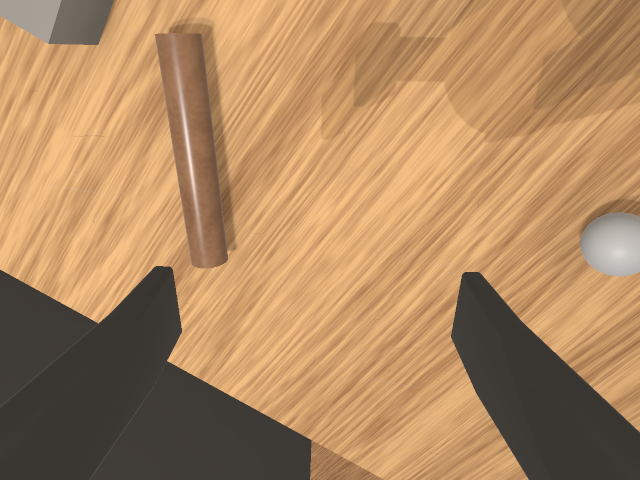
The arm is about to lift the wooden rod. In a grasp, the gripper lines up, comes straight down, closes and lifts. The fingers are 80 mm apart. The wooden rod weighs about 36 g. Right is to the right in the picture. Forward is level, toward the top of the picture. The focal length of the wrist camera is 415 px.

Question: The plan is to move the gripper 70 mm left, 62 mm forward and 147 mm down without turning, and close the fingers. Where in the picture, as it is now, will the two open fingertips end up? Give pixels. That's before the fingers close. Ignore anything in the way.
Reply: (120, 57) and (265, 60)

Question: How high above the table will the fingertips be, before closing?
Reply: 9 mm

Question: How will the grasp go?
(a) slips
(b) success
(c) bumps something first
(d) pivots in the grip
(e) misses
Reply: b
